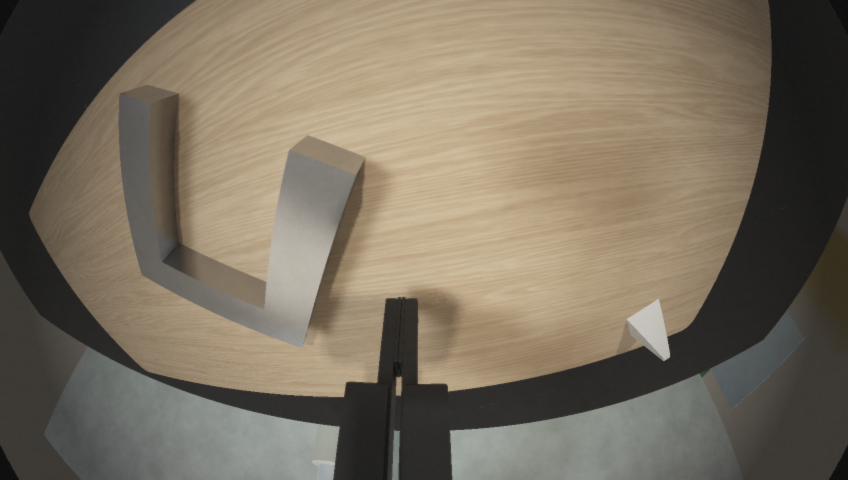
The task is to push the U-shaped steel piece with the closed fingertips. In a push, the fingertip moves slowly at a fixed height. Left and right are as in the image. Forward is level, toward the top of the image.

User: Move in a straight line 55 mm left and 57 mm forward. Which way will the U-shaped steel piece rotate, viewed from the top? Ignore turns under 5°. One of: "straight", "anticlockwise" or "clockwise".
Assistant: anticlockwise

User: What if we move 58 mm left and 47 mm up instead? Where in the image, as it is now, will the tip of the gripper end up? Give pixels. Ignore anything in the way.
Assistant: [259, 383]

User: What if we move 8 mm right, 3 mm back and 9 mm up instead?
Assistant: [419, 325]
